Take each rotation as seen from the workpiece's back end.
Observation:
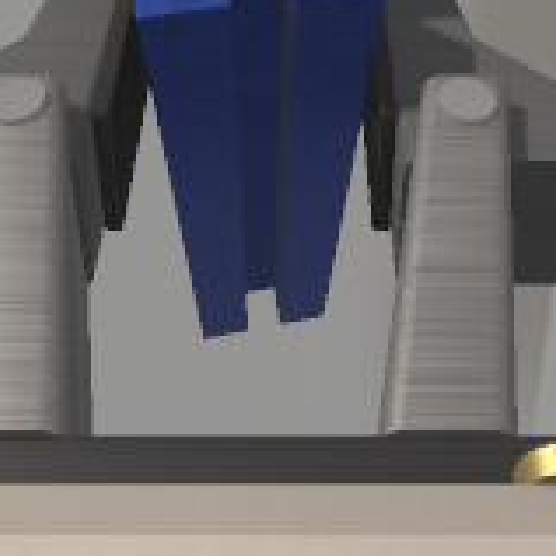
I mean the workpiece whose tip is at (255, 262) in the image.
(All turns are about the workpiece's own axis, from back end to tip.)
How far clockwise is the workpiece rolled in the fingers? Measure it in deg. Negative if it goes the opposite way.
-10
